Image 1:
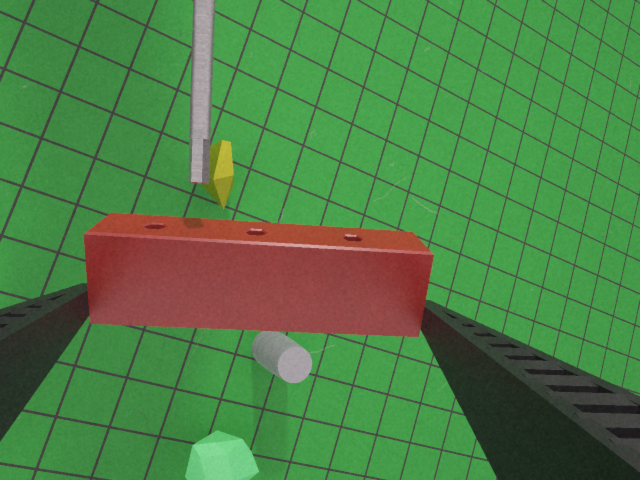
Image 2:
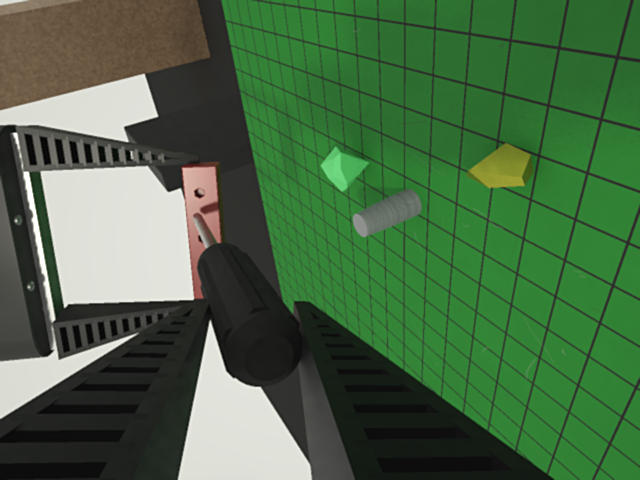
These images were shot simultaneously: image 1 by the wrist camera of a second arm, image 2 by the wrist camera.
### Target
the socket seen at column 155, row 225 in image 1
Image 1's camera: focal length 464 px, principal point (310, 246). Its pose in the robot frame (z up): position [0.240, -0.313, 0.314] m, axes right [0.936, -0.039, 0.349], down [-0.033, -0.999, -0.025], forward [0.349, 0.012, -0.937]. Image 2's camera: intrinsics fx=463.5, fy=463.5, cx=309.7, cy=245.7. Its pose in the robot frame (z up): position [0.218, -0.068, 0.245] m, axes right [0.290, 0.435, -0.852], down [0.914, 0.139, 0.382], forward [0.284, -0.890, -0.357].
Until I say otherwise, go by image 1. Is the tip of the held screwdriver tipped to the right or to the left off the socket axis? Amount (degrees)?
Left, 2 deg
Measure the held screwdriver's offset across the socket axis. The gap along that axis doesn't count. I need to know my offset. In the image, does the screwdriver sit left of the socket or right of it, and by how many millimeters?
Right of it, 9.8 mm
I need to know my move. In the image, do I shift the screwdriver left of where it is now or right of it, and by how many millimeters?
Left of it, 9.8 mm
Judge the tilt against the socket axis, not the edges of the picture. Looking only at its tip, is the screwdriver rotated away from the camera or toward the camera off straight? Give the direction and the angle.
Toward the camera, 12°
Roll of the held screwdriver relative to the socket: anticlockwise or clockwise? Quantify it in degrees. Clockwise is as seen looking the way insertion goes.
Clockwise, 4 deg
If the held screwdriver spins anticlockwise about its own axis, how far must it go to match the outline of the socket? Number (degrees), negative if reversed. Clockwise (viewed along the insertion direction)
4
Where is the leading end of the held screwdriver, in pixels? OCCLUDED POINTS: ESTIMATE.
(198, 183)
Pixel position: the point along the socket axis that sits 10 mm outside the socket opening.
(154, 184)
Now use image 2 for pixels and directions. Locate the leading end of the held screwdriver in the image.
(197, 217)
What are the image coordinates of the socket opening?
(199, 193)
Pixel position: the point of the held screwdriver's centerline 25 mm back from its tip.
(202, 227)
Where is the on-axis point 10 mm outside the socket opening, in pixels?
(196, 196)
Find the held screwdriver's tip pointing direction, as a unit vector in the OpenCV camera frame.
[-0.32, -0.24, 0.92]
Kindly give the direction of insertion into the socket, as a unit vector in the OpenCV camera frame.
[-0.10, -0.27, 0.96]
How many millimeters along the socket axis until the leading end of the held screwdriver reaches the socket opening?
11.0 mm
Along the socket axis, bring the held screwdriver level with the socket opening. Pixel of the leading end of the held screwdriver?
(199, 212)
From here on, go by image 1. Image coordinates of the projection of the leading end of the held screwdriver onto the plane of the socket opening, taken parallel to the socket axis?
(198, 229)
